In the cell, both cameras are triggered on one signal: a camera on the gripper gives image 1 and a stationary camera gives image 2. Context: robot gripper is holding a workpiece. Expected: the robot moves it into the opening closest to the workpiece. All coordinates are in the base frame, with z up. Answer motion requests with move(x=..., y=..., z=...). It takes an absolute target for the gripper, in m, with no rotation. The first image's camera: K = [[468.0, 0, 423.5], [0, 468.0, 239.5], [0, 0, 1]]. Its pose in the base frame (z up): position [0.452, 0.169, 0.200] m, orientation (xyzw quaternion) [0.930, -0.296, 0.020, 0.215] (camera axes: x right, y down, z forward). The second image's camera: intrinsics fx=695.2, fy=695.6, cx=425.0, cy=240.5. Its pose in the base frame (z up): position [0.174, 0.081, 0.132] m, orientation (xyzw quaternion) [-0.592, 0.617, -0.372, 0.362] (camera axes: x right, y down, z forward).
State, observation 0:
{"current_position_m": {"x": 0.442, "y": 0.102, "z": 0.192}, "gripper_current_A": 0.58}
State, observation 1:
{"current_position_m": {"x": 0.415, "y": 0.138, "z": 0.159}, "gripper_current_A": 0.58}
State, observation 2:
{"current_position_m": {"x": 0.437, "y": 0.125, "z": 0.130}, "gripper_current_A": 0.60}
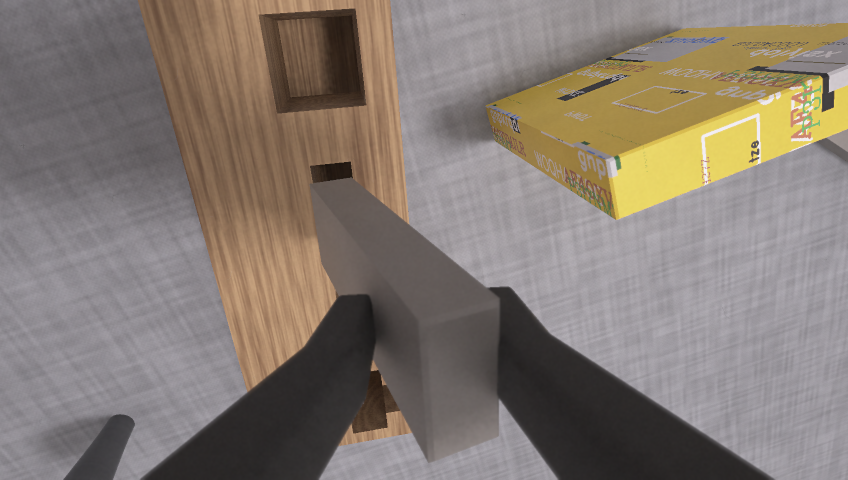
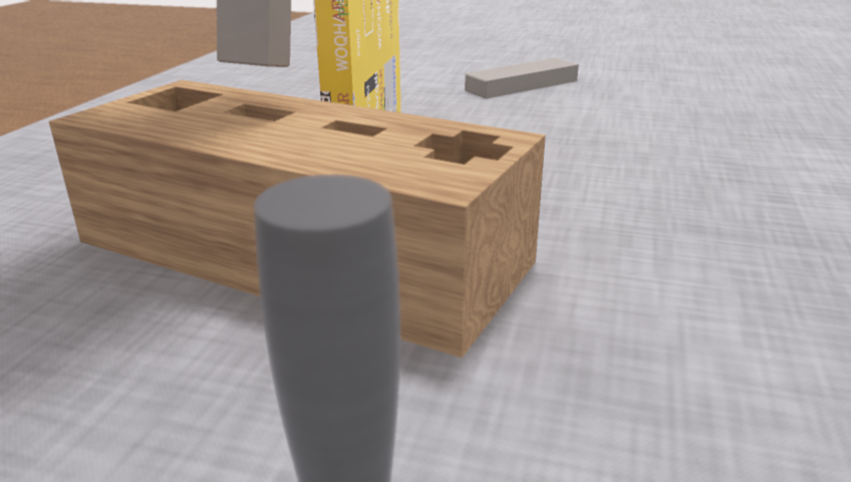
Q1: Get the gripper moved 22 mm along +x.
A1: move(x=0.459, y=0.125, z=0.130)

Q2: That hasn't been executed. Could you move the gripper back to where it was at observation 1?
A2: move(x=0.415, y=0.138, z=0.159)
